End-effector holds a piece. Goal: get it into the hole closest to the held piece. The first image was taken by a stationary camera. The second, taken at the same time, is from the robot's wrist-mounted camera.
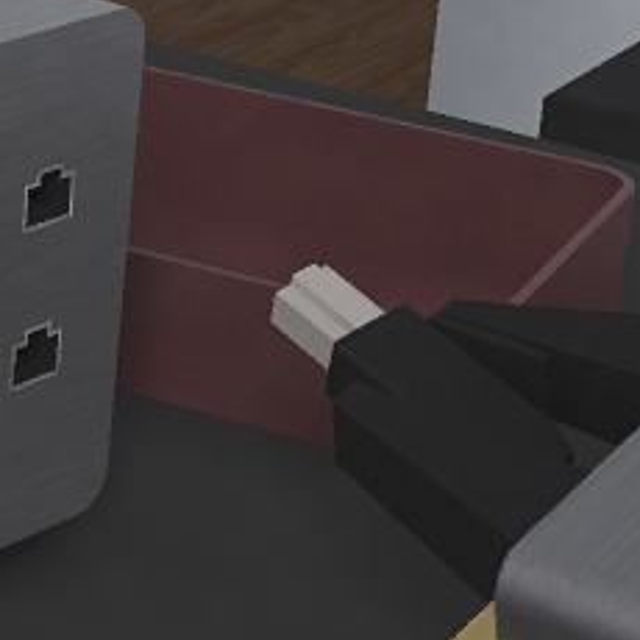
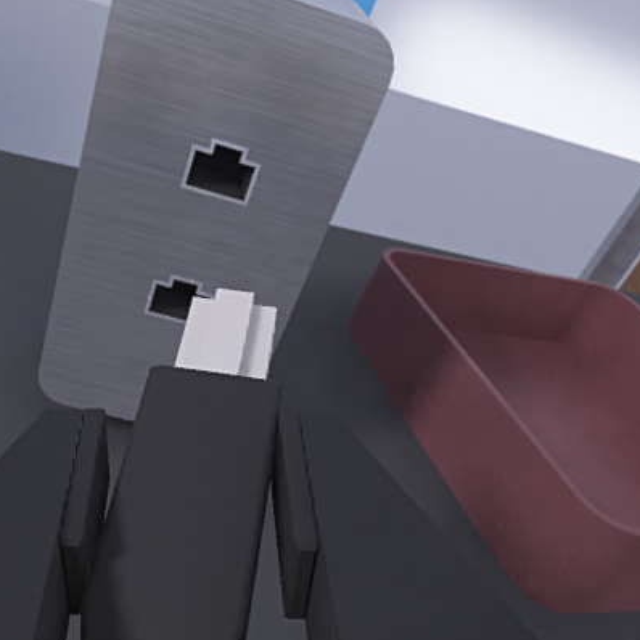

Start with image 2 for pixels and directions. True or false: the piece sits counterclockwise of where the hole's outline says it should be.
True.
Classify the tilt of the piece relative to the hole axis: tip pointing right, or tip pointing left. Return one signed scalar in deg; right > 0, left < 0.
11
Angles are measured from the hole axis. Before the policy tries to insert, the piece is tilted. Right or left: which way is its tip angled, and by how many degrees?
Right, 11 degrees
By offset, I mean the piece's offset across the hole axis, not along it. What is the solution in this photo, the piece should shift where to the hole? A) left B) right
A
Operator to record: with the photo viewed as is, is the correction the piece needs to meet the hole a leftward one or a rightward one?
Leftward
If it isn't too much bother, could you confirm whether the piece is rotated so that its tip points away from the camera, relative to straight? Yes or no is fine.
No
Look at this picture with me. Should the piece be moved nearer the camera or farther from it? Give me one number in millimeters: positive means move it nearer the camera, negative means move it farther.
+1.1 mm
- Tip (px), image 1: (297, 292)
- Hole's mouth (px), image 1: (48, 201)
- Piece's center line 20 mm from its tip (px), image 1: (386, 365)
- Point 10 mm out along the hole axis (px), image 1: (93, 218)
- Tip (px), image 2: (234, 317)
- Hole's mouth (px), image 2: (220, 175)
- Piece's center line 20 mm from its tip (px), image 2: (209, 430)
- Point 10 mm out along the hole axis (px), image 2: (221, 196)
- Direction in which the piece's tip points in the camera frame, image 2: [0.19, -0.79, 0.59]
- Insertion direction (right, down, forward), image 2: [0.01, -0.62, 0.78]
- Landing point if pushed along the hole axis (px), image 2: (225, 180)
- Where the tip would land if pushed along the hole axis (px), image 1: (53, 203)
